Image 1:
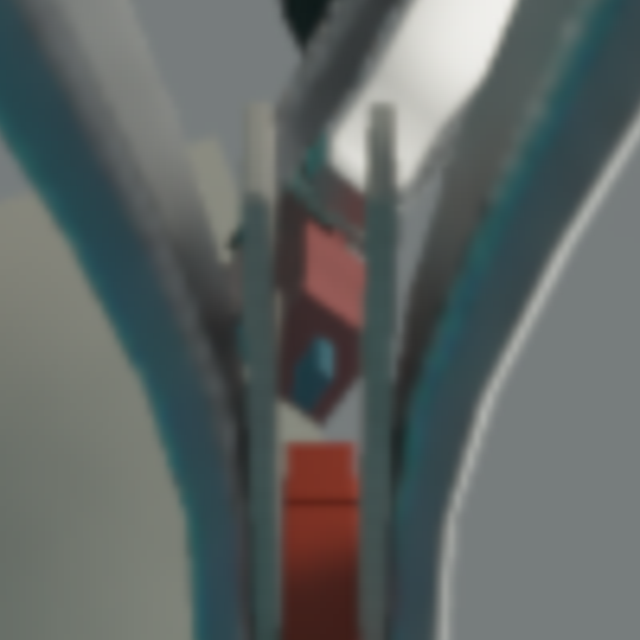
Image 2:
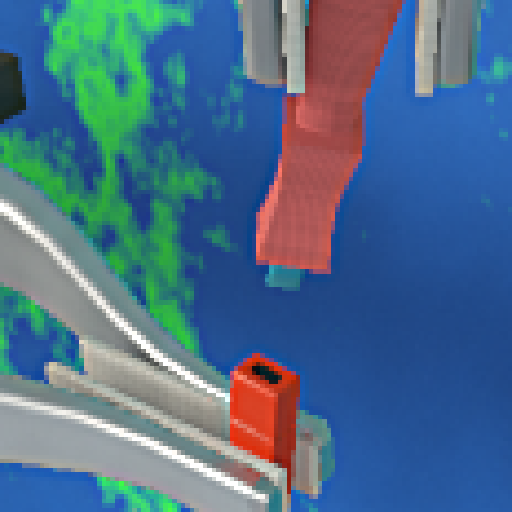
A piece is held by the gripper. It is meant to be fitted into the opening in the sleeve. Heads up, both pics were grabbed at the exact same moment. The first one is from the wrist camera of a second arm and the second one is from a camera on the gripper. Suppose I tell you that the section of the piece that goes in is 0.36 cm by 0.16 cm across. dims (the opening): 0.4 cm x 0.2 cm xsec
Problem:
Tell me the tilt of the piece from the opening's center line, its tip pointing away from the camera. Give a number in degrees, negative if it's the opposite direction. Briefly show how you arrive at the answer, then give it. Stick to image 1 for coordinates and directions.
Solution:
Tip at (312, 390)
30 mm back along its center line: (315, 261)
If it were straight, that would be at (313, 205)
The difference has a component of 53.8 px farther from the camera
At about 11.31 px/mm, that's 53.8 / 11.31 = 4.8 mm
Its back end leans asin(4.8 / 30) = 9° that way, so its tip points closer to the camera
Final answer: -9
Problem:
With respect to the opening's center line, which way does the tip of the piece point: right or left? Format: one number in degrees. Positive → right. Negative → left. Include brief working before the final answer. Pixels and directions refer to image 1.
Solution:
Tip at (312, 390)
30 mm back along its center line: (315, 261)
If it were straight, that would be at (313, 205)
The difference has a component of 1.8 px right
At about 11.66 px/mm, that's 1.8 / 11.66 = 0.2 mm
Its back end leans asin(0.2 / 30) = 0° that way
Final answer: 0
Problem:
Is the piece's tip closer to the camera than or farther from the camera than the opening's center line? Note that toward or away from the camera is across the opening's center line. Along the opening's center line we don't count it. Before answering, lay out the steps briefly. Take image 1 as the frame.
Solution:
Image 1: tip at (312, 390), opening at (319, 482)
Image 2: tip at (283, 283), opening at (266, 373)
Let g be the gap along the axis, d the offset away from image 1's camera, and s the offset to the right in image 1
s ≈ -0.6 mm
In image 1 it looks 6.6 mm out along the axis: 0.53 g - 0.85 d = 6.6
In image 2 it looks 1.3 mm across the axis (right is positive): 0.82 d - 0.57 s = 1.3
Solving: g = 14.3 mm, d = 1.2 mm
Final answer: Farther
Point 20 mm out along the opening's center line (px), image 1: (319, 337)
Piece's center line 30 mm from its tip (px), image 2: (337, 72)
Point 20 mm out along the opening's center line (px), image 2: (274, 241)
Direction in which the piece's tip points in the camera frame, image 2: [-0.23, 0.66, 0.72]
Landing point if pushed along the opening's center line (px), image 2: (277, 375)
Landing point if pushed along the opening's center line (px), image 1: (312, 497)
